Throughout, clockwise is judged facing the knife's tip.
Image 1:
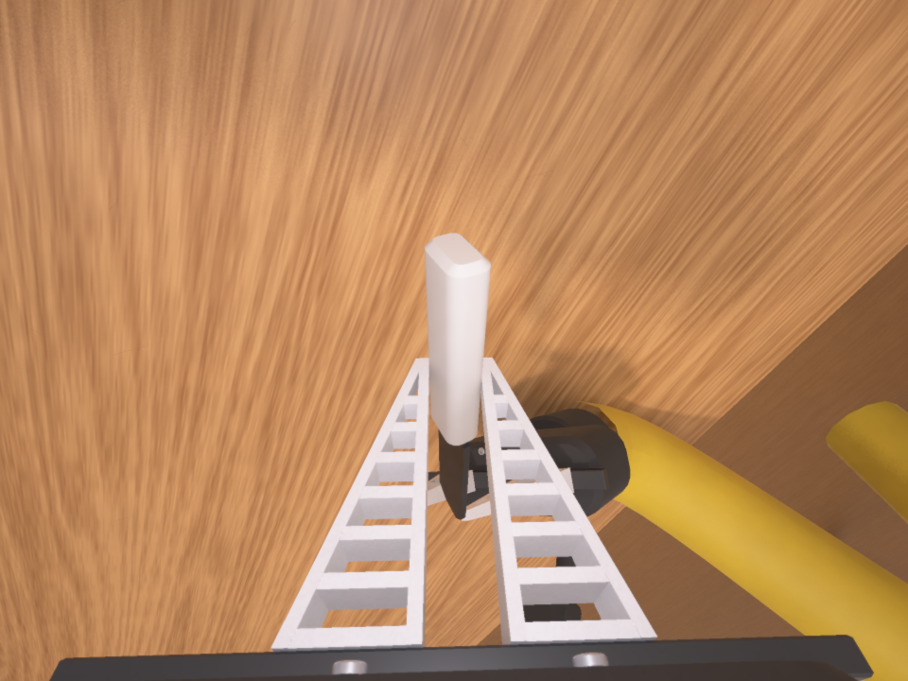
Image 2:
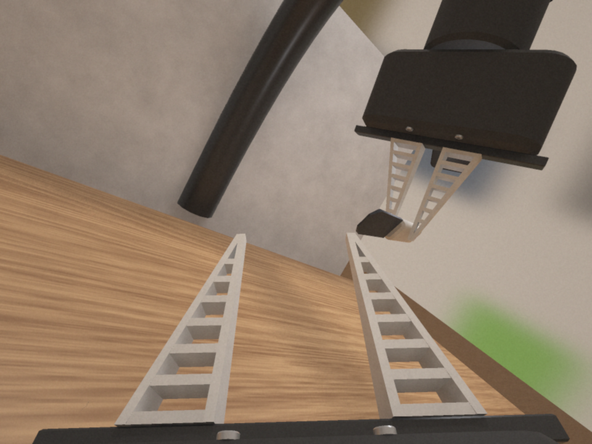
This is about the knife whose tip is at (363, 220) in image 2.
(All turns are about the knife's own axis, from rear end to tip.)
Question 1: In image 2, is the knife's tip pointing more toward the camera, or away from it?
toward
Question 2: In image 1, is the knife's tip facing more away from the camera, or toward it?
away
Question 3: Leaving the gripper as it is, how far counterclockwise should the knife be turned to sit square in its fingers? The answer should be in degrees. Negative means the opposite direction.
26
